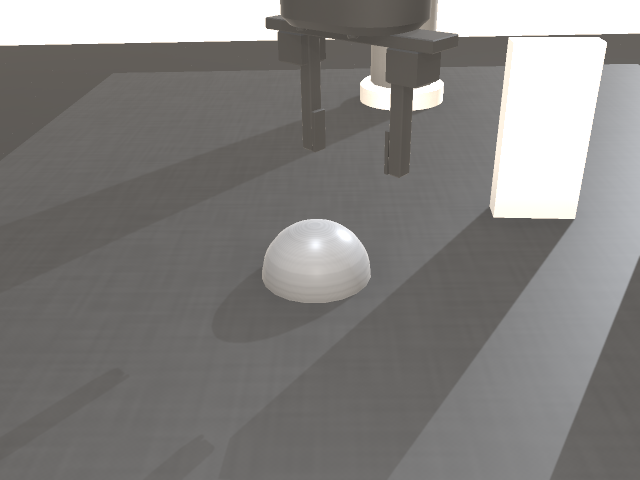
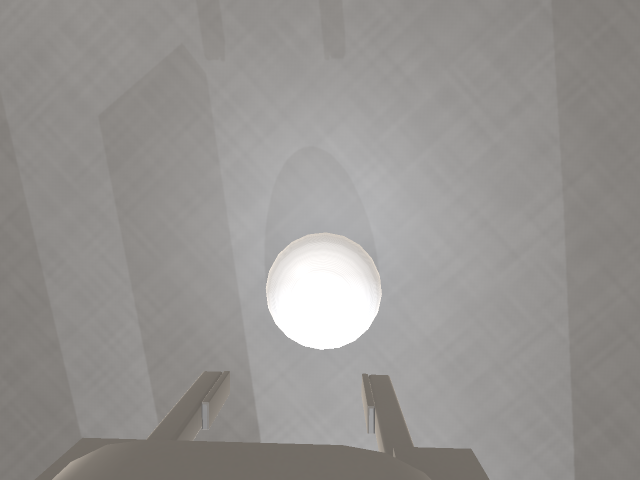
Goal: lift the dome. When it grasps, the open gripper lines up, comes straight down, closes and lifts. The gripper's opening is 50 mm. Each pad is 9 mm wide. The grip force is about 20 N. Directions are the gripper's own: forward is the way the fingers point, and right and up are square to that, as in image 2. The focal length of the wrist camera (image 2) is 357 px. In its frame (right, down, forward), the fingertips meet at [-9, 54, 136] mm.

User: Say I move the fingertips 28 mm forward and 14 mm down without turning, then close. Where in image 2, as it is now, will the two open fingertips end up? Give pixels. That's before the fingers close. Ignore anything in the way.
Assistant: [247, 384] and [356, 386]

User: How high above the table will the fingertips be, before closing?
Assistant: 38 mm

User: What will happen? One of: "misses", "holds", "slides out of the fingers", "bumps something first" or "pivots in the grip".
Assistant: misses

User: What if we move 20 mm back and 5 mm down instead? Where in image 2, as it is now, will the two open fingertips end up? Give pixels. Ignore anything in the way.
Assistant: [213, 425] and [366, 429]

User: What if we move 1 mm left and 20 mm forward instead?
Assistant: [241, 361] and [356, 364]

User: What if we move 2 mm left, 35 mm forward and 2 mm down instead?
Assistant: [246, 351] and [350, 353]

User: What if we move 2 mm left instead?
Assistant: [225, 381] and [356, 384]

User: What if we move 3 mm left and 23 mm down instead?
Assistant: [222, 440] and [352, 444]

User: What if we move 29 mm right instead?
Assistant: [307, 383] and [440, 386]

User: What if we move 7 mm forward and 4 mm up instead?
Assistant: [235, 364] and [360, 367]

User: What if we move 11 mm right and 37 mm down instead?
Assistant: [260, 475] and [390, 479]
